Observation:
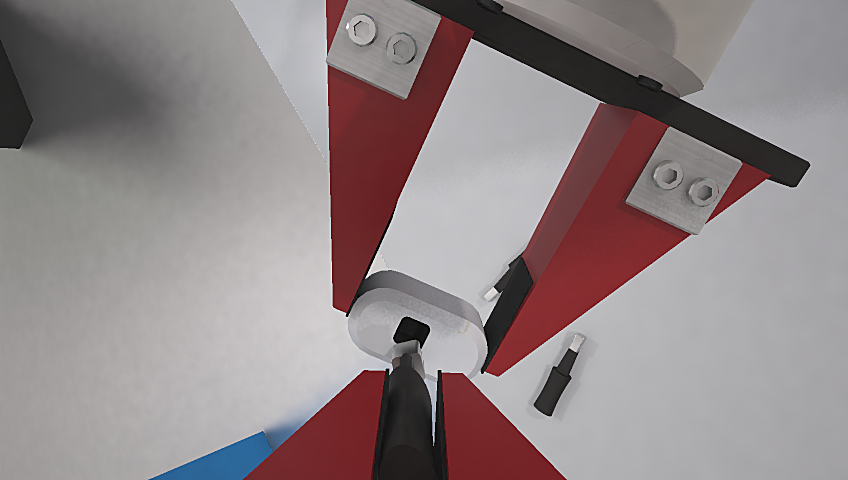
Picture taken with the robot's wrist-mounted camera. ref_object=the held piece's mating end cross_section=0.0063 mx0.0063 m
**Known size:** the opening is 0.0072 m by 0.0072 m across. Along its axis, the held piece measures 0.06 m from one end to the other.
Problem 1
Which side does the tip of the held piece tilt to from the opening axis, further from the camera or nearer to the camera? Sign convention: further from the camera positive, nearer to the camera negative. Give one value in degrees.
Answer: +9

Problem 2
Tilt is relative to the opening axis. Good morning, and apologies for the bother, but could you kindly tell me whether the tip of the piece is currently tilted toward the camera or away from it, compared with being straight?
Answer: Away

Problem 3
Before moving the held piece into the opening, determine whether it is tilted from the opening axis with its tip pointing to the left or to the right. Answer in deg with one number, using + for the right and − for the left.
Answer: -2

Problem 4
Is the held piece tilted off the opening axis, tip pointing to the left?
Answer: Yes

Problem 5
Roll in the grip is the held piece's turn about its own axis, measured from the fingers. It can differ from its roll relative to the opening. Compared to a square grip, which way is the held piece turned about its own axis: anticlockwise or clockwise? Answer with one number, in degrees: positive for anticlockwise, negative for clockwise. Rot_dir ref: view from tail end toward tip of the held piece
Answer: +15

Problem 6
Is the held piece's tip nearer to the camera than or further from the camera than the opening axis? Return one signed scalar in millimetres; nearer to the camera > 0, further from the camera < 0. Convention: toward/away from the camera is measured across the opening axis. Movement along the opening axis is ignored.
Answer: -4.8

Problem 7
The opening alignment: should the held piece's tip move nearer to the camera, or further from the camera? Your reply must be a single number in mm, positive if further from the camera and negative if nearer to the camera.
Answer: -4.8

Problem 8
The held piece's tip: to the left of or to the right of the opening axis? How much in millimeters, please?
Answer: Left, 0.4 mm

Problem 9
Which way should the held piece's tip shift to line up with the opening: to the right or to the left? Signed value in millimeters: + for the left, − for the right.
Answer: -0.4
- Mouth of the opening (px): (411, 334)
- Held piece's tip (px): (408, 354)
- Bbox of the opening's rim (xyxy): [391, 314, 432, 353]
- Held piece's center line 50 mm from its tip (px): (410, 458)
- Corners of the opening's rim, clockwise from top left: (403, 314), (432, 326), (419, 353), (391, 341)
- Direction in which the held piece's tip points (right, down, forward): [-0.03, -0.09, 1.00]

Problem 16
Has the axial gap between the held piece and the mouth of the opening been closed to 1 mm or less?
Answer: Yes
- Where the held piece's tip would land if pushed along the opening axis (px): (408, 353)
